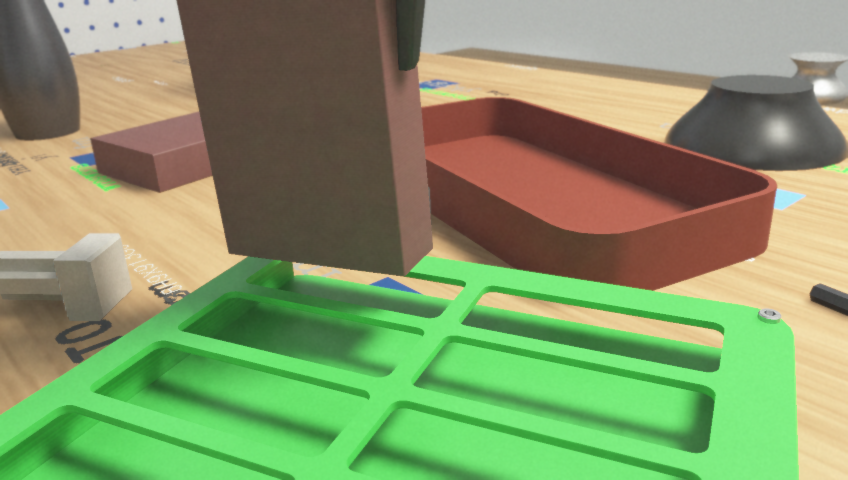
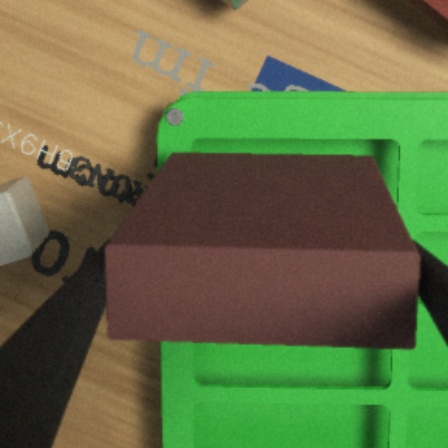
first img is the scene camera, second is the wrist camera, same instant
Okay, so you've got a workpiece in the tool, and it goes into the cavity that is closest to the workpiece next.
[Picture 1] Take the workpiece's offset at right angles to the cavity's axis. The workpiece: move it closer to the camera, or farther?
Closer
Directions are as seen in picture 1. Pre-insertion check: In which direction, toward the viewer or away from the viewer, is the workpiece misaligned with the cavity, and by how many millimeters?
Away from the viewer, 3.4 mm
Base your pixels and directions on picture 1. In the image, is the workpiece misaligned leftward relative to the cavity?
Yes
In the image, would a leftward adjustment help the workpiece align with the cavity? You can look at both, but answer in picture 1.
No
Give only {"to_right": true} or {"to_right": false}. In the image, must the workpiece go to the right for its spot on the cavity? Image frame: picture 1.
{"to_right": true}
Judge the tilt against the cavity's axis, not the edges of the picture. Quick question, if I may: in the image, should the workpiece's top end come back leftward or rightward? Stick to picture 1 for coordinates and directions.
It should come back 2° rightward.
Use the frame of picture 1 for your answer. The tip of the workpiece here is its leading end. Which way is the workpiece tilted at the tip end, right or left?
Right
